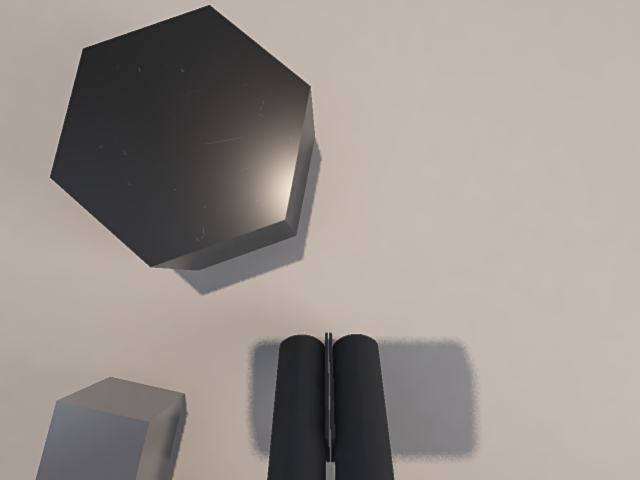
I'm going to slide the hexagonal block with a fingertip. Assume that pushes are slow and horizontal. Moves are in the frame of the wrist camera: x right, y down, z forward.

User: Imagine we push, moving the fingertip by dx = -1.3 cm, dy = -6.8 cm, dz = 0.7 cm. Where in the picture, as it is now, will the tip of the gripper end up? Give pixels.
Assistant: [287, 127]

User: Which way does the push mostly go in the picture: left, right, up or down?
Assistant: up

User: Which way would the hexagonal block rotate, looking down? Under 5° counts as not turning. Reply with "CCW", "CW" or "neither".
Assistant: CCW

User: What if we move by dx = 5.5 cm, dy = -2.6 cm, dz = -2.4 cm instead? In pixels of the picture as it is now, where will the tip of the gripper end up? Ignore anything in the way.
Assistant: [560, 266]

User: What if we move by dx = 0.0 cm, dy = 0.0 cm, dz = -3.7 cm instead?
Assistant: [332, 400]

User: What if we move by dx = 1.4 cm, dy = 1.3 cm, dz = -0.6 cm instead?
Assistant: [379, 397]

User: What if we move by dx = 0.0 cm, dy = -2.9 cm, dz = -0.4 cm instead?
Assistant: [328, 249]

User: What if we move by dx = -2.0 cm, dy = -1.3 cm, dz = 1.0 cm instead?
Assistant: [266, 298]
